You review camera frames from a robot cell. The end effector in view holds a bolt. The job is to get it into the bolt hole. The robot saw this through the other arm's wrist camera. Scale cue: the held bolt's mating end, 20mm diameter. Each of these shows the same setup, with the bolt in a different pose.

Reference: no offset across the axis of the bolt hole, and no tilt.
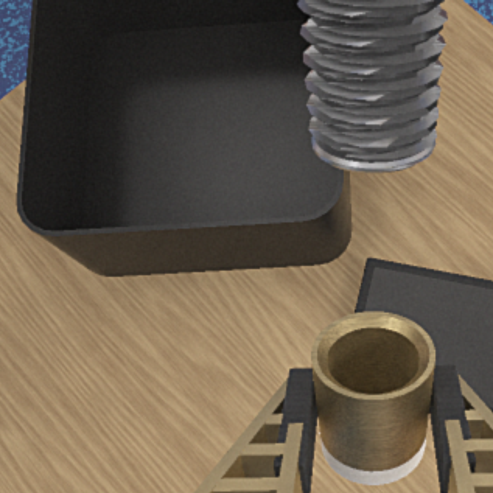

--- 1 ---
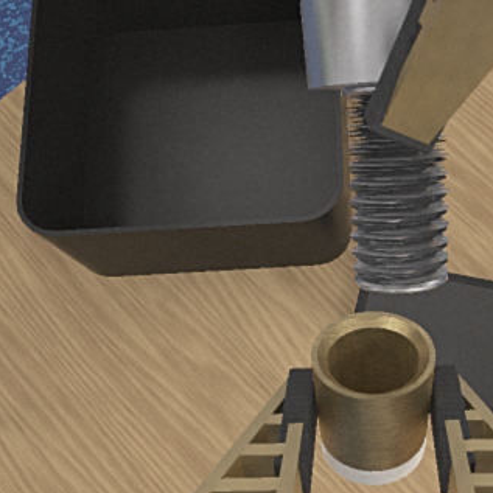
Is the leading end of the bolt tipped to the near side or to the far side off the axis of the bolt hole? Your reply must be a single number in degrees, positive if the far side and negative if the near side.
-21
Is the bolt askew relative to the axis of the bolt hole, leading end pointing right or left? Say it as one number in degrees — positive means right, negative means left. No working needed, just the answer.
4
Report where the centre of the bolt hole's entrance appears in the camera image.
(373, 352)

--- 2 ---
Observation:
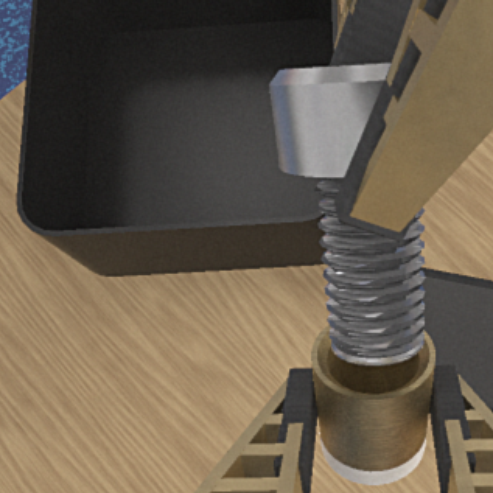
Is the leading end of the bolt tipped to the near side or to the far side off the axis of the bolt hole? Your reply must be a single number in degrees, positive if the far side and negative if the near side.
-18
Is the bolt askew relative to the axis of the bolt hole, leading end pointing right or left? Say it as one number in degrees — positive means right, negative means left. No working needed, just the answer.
3
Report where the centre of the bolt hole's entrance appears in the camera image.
(373, 352)

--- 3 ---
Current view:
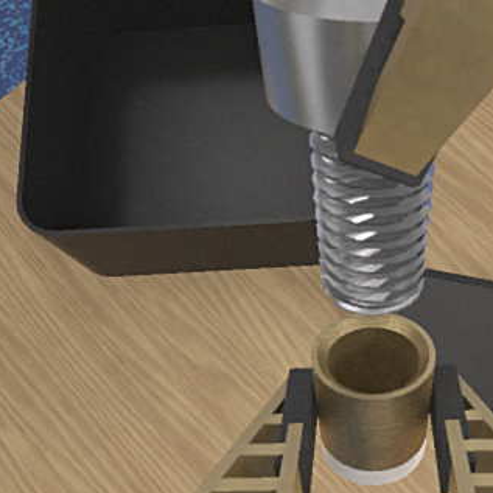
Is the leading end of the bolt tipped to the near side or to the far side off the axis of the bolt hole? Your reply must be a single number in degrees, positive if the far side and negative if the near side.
1
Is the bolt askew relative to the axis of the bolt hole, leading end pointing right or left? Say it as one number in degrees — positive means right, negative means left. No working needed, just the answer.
0
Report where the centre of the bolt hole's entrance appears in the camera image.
(373, 352)

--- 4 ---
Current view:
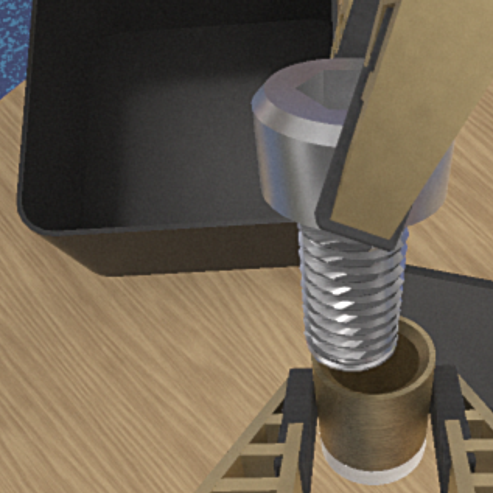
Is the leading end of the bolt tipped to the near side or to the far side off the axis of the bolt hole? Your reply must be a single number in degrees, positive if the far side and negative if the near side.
-1
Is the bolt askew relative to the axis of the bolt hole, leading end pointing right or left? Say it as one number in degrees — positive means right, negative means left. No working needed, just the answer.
-3
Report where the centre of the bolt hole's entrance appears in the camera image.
(373, 352)

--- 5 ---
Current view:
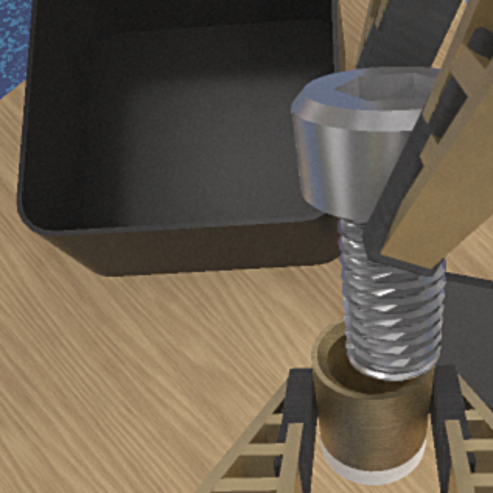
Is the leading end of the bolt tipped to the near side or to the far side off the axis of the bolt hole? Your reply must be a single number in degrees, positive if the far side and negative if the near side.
-7
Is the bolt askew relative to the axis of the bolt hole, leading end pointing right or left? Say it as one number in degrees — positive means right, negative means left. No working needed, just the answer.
2
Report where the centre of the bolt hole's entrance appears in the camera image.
(373, 352)

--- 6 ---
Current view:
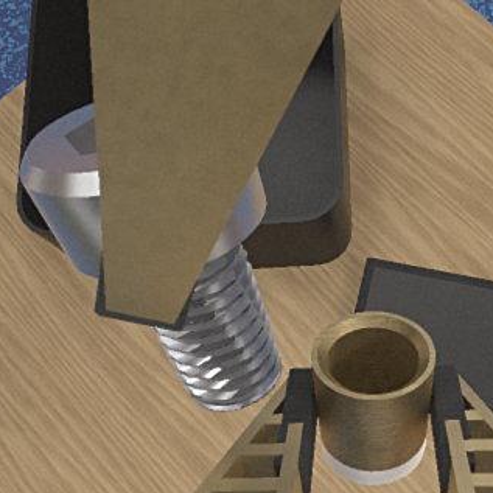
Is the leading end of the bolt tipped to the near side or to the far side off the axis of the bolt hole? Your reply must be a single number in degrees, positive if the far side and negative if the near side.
-2
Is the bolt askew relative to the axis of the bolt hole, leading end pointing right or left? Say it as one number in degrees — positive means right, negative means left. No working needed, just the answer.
6
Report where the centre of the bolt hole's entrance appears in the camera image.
(373, 352)

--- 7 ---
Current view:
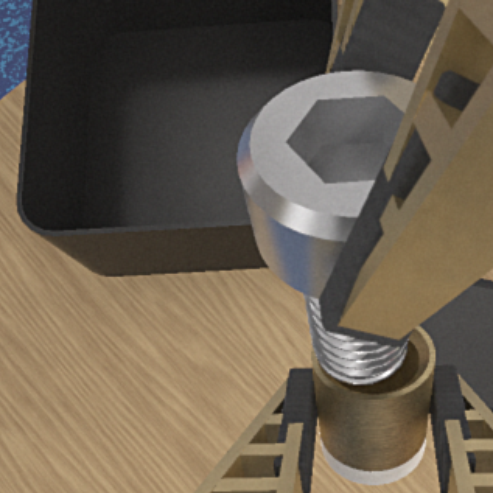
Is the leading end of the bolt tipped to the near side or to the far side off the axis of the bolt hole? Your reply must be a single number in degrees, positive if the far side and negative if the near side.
15
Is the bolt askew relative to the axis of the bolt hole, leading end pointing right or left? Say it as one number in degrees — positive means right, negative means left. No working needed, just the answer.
0
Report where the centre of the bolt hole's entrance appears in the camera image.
(373, 352)
